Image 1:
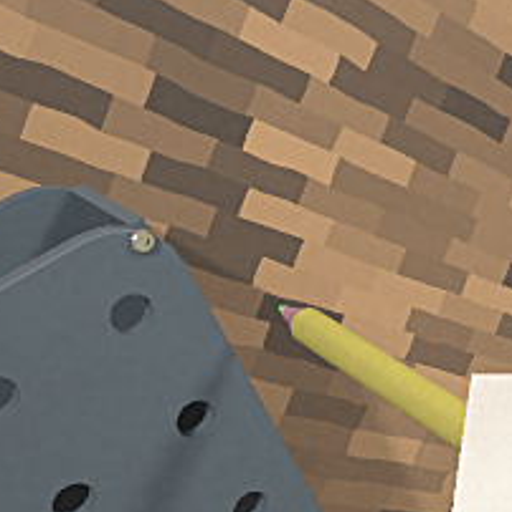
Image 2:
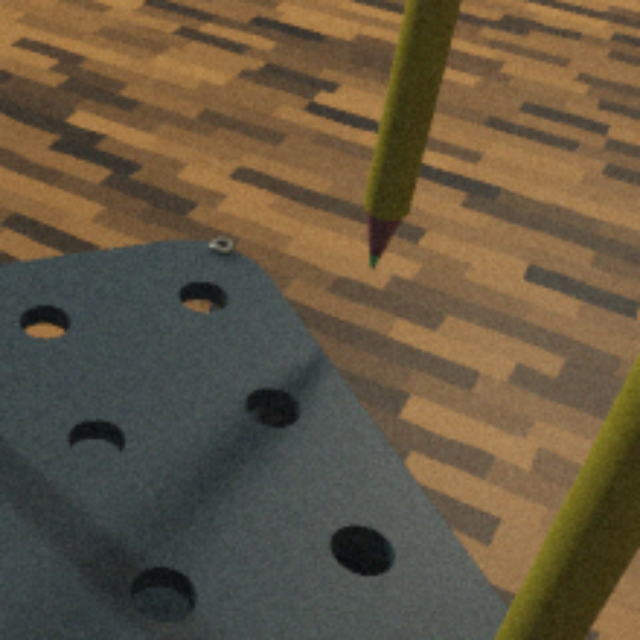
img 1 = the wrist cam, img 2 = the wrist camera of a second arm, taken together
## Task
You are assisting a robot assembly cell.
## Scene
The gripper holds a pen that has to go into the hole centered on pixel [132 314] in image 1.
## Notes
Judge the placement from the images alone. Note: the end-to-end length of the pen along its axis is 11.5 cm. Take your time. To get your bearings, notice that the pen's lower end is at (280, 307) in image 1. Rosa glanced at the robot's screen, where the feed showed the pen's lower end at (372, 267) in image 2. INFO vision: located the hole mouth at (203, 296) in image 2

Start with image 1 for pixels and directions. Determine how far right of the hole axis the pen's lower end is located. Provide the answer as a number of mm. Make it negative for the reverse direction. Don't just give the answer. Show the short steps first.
Leading end at (280, 307), hole at (132, 314)
Gap along the axis ≈ 10.1 mm
Pushed straight in, it lands at (257, 294)
Its miss has a component of 126.8 px right
Scale that way ≈ 4.79 px/mm
Offset = 126.8 / 4.79 = 26.5 mm
Answer: +26.5
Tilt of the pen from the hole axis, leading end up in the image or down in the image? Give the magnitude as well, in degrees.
0°
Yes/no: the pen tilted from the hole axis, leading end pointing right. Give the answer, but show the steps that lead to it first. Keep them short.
Leading end at (280, 307)
50 mm back along its center line: (413, 394)
If it were straight, that would be at (422, 389)
The difference has a component of 9.6 px left
At about 5.04 px/mm, that's 9.6 / 5.04 = 1.9 mm
Its back end leans asin(1.9 / 50) = 2° that way, so its leading end points right
Answer: yes
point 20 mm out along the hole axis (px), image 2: (218, 199)
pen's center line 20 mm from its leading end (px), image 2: (396, 162)
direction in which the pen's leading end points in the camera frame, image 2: [0.01, 0.76, 0.65]
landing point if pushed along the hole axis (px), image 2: (359, 315)
